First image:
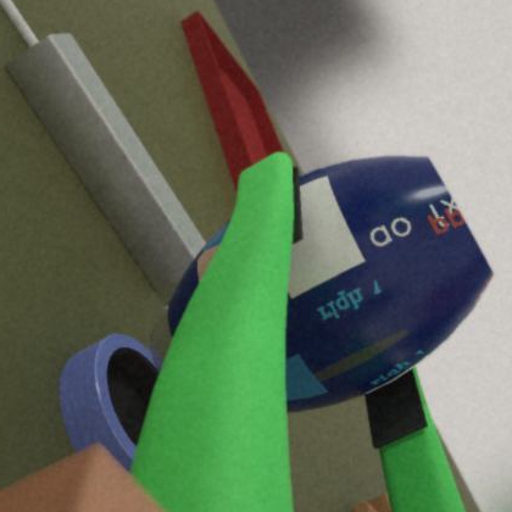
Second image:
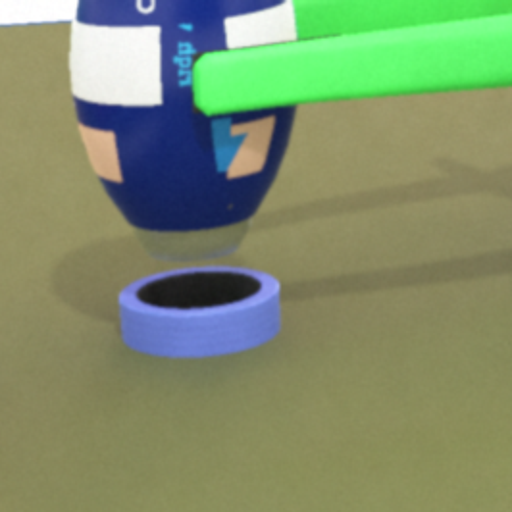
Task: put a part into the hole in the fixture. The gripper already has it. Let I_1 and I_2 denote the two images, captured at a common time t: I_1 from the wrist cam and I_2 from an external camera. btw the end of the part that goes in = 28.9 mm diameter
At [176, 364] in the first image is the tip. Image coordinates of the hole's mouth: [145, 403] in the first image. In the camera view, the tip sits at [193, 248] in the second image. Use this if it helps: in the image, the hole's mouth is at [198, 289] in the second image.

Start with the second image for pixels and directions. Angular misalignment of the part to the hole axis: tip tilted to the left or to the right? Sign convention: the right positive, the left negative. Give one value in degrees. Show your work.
Tip at [193, 248]
50 mm back along its center line: [183, 46]
If it were straight, that would be at [181, 46]
The difference has a component of 1.3 px to the right
At about 4.24 px/mm, that's 1.3 / 4.24 = 0.3 mm
Its rear end leans asin(0.3 / 50) = 0° that way
Answer: 0
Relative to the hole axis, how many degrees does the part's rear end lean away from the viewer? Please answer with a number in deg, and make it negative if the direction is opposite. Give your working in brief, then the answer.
If it were straight, the part would be seen about 74° from end-on
It's seen about 74° from end-on
Its rear end leans 74 - 74 = 0°
Answer: 0
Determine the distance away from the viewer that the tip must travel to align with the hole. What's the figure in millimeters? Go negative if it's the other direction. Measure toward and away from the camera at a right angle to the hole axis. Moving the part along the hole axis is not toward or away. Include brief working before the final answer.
The second image: tip at [193, 248], hole at [198, 289]
The first image: tip at [176, 364], hole at [145, 403]
Let g be the gap along the axis, d the offset away from the second image's camera, and s the offset to the right in the second image
s ≈ -0.7 mm
In the second image it looks 10.4 mm out along the axis: 0.95 g + 0.3 d = 10.4
In the first image it looks -5.1 mm across the axis (down is positive): 0.98 d + 0.2 s = -5.1
Solving: g = 12.5 mm, d = -5.1 mm
Answer: 5.1
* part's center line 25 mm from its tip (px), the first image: [258, 321]
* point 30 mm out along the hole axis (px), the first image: [242, 352]
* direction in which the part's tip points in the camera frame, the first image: [-0.86, 0.48, 0.20]
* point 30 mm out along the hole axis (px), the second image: [192, 174]
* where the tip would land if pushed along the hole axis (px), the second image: [195, 295]
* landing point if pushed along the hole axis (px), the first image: [137, 385]
